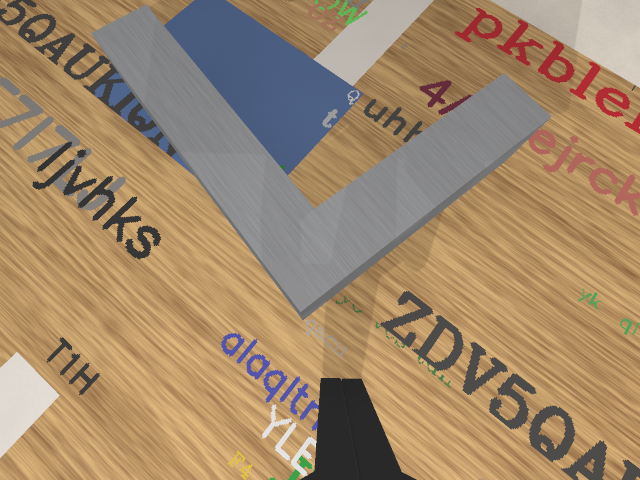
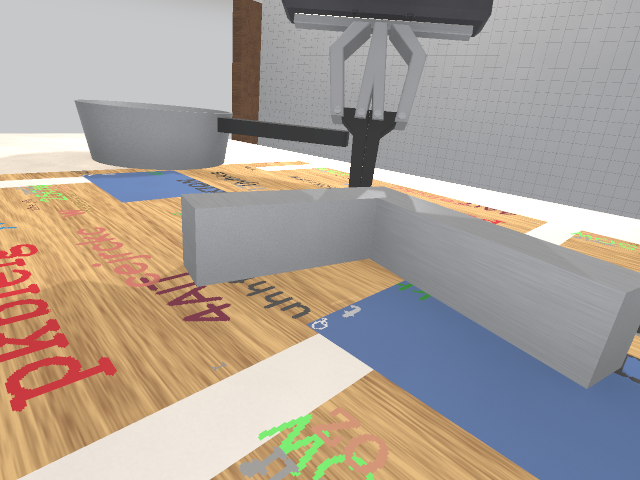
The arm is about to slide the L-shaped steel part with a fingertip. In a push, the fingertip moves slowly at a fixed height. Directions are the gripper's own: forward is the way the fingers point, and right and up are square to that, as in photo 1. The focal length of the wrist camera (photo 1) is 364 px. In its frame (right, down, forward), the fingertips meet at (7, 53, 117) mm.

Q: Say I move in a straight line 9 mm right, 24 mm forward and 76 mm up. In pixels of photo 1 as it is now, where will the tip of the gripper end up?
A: (366, 177)

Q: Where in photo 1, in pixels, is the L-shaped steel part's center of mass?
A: (305, 169)

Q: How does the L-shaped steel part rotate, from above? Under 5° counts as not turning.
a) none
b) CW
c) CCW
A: c

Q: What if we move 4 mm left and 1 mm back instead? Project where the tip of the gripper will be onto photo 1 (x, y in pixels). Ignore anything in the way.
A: (327, 403)
